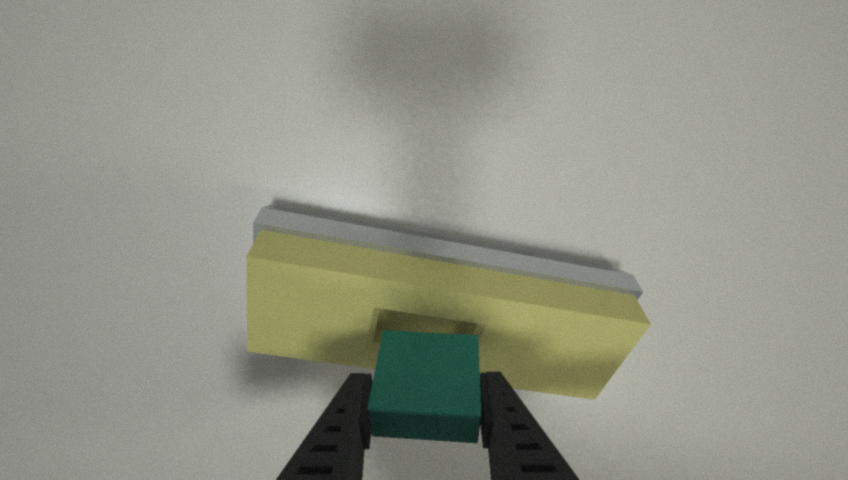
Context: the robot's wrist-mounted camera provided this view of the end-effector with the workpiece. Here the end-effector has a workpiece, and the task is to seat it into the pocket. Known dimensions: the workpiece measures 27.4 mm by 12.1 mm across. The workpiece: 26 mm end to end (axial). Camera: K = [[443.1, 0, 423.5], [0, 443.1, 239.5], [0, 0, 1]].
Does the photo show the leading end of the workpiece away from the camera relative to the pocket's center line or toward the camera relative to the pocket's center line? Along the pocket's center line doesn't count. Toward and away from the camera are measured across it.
toward
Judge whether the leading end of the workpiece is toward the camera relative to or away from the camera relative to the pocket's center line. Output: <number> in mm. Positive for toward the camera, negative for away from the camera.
4.6
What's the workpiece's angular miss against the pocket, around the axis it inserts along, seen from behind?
13 degrees counterclockwise
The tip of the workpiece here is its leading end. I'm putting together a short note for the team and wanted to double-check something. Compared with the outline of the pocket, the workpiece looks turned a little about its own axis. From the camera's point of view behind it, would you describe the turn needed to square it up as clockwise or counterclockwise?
Clockwise
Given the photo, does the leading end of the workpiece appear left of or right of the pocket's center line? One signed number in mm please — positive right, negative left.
1.9
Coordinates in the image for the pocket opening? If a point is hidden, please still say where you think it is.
[424, 337]
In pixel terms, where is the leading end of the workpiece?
[430, 345]
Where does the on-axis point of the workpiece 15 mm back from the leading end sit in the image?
[426, 389]
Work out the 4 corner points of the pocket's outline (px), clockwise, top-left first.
[379, 313], [478, 328], [464, 360], [371, 347]
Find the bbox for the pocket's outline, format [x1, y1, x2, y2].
[371, 313, 478, 360]
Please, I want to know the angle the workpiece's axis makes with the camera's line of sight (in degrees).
50
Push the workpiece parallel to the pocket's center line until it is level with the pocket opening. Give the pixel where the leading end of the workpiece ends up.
[430, 327]
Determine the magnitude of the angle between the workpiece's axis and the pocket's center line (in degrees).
5
